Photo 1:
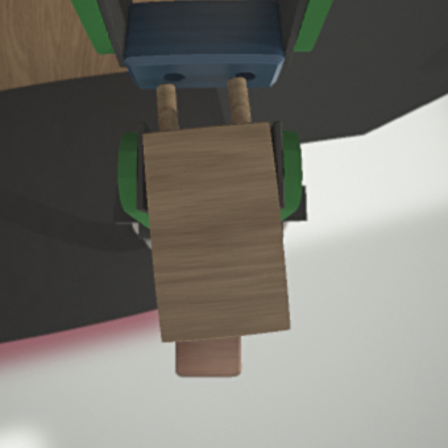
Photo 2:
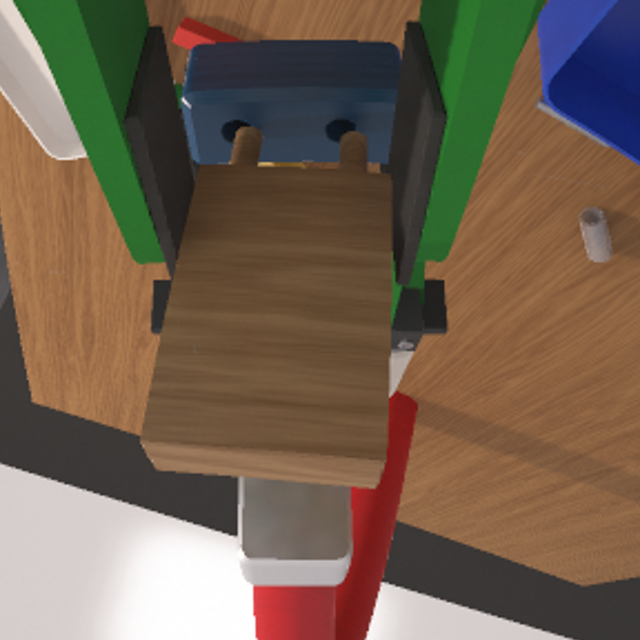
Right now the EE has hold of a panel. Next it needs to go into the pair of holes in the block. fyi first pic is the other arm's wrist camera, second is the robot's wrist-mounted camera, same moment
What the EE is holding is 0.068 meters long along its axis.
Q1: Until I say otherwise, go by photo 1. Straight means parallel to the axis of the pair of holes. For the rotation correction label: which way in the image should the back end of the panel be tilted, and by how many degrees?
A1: Left, 5°
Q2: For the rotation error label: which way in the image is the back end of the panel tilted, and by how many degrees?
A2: Right, 5°
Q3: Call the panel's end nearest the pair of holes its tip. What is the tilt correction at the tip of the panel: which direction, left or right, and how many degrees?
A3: Right, 5°
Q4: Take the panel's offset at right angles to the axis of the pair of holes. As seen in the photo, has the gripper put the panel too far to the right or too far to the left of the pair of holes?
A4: It has put it too far to the left.
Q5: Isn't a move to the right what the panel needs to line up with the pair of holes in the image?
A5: Yes
